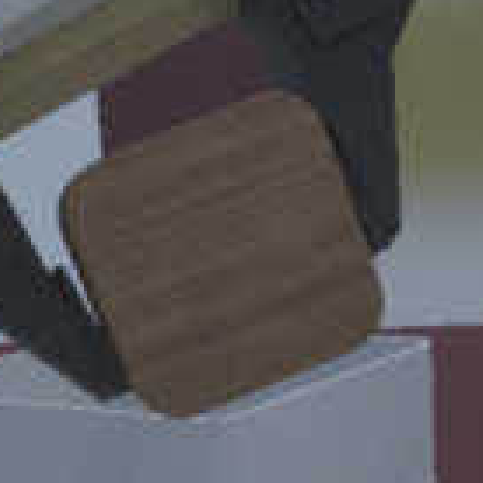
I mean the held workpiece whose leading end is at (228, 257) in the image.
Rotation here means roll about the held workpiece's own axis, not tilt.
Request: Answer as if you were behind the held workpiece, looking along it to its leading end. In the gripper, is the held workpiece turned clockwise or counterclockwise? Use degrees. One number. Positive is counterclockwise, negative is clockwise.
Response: 6

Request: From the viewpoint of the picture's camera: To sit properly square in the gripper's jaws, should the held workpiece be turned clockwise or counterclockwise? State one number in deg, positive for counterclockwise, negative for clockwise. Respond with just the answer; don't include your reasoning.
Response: 6
